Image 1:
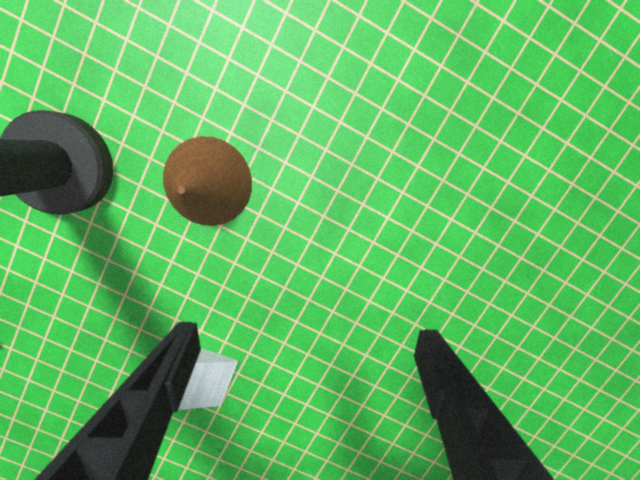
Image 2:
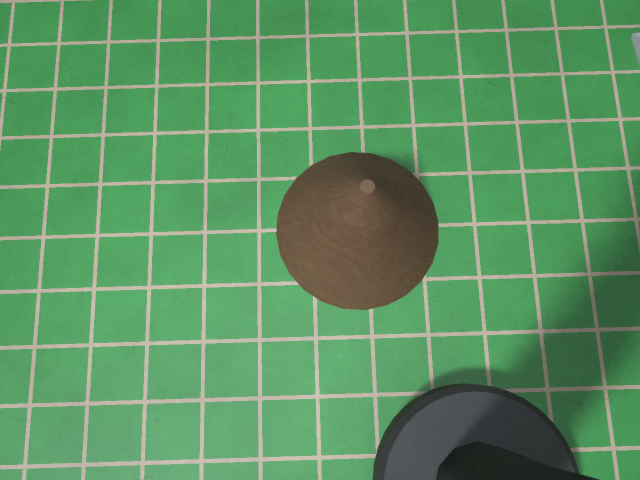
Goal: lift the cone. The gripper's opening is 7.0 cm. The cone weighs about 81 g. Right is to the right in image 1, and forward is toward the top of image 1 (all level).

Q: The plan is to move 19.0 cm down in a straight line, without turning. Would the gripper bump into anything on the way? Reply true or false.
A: false
